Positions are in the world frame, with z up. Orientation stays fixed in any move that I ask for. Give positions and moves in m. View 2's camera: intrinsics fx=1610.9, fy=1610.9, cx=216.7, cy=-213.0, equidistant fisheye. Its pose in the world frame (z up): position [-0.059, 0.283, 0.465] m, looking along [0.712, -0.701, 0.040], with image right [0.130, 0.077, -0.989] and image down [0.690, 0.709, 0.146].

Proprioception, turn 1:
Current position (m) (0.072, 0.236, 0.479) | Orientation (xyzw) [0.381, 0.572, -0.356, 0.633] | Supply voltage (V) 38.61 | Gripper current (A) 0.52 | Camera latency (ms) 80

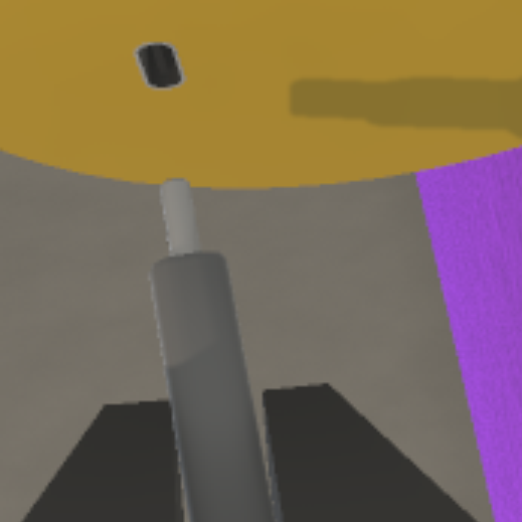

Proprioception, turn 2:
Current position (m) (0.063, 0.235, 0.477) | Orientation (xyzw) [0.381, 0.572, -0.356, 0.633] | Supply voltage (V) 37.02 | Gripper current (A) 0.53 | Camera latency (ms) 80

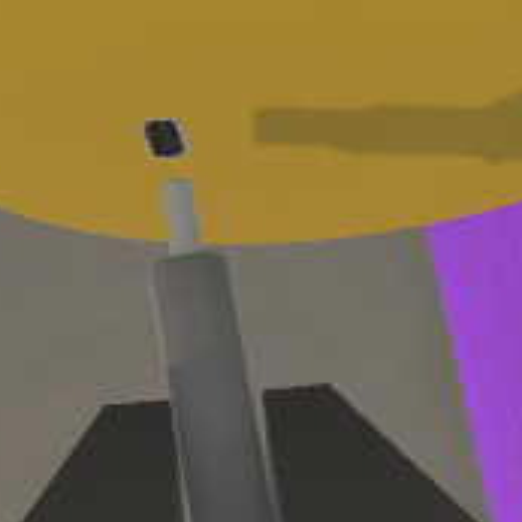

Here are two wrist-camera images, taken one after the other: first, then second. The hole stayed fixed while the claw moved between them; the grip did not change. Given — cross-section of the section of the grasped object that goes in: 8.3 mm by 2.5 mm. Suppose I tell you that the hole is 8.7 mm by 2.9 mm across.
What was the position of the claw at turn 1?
(0.072, 0.236, 0.479)
